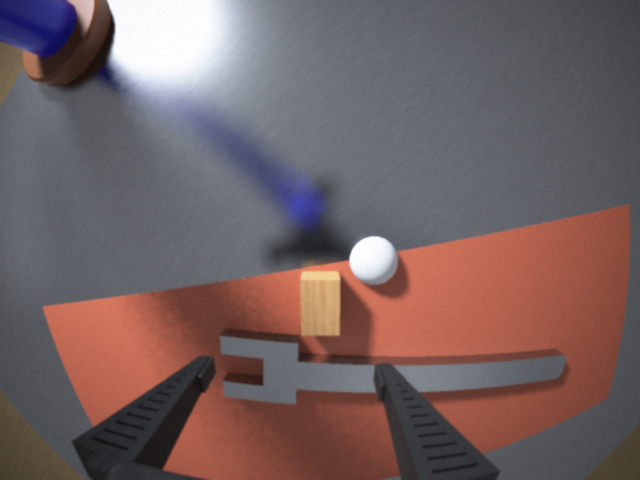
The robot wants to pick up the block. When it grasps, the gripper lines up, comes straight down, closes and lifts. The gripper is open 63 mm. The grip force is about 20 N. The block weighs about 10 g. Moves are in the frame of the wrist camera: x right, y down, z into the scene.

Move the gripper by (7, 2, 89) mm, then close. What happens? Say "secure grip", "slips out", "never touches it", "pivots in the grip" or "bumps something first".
secure grip
